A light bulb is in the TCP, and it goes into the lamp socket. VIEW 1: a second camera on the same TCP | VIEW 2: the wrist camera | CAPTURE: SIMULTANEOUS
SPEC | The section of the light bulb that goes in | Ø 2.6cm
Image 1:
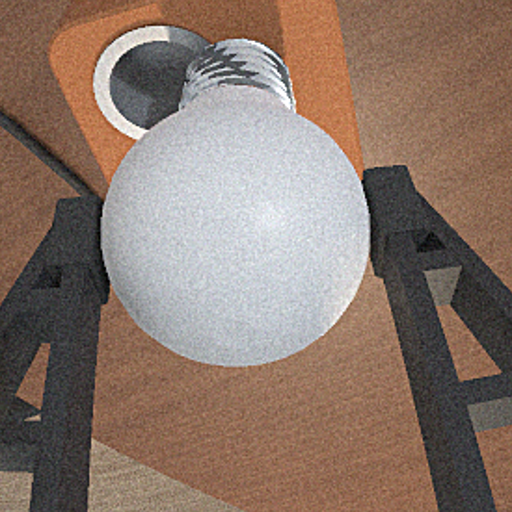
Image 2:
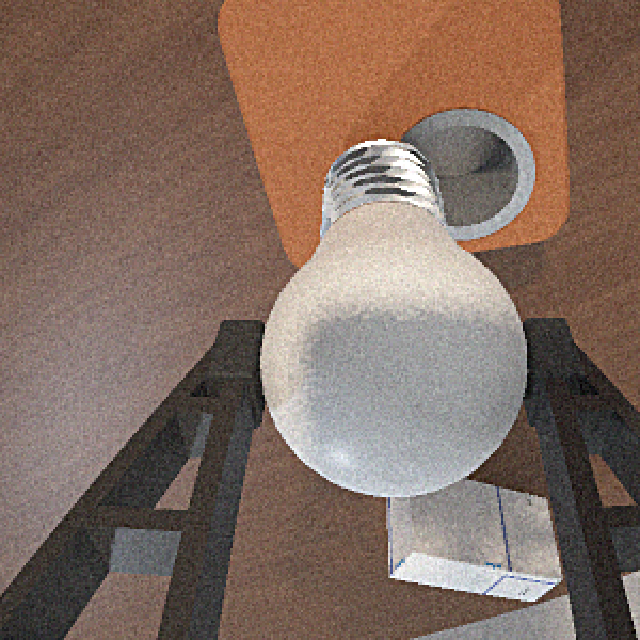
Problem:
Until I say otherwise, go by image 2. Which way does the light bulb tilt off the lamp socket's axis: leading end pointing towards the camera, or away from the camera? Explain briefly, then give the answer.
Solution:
Leading end at (380, 185)
50 mm back along its center line: (392, 346)
If it were straight, that would be at (383, 330)
The difference has a component of 17.4 px away from the camera
At about 4.53 px/mm, that's 17.4 / 4.53 = 3.8 mm
Its back end leans asin(3.8 / 50) = 4° that way, so its leading end points towards the camera
Answer: Towards
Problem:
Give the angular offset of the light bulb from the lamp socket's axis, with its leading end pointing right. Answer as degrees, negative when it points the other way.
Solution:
-1
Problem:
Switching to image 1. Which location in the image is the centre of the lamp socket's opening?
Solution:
(161, 88)
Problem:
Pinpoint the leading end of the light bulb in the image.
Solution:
(237, 85)
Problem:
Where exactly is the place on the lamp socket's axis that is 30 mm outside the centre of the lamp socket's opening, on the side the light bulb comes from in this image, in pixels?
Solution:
(151, 164)
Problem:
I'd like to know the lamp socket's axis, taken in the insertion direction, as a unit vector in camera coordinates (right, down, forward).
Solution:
[-0.04, -0.63, 0.78]
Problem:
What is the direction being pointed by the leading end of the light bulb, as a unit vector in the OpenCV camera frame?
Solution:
[-0.01, -0.57, 0.82]
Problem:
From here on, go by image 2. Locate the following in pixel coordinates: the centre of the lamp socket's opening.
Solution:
(462, 178)
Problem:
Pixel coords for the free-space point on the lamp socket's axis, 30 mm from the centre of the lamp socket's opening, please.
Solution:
(479, 251)
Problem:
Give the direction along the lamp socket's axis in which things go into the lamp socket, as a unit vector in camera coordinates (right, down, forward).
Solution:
[-0.04, -0.66, 0.75]
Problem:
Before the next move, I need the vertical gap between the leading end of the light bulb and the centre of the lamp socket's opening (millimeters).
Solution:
2.4
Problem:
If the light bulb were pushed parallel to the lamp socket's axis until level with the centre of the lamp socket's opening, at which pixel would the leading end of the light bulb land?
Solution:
(380, 180)
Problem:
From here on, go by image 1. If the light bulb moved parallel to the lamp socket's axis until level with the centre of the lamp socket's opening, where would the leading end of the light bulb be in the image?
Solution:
(237, 80)
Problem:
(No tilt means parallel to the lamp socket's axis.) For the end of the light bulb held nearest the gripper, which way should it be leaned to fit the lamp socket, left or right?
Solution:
right
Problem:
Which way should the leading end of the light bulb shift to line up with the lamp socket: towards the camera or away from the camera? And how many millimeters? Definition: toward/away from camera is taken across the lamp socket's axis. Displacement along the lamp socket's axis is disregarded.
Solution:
3.4 mm away
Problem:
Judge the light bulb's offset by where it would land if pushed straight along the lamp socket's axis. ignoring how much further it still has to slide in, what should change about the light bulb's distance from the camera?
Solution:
make it farther
